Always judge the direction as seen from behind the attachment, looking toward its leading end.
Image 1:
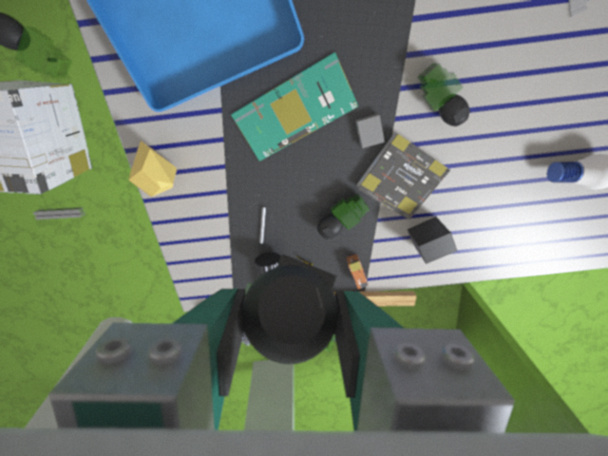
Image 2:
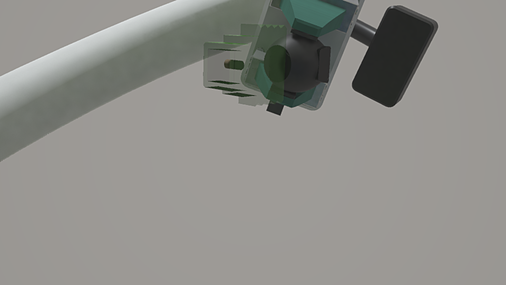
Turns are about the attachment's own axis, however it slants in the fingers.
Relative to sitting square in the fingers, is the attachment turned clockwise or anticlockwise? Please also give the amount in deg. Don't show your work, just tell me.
21 degrees clockwise

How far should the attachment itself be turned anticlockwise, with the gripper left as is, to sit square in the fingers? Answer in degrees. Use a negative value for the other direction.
21
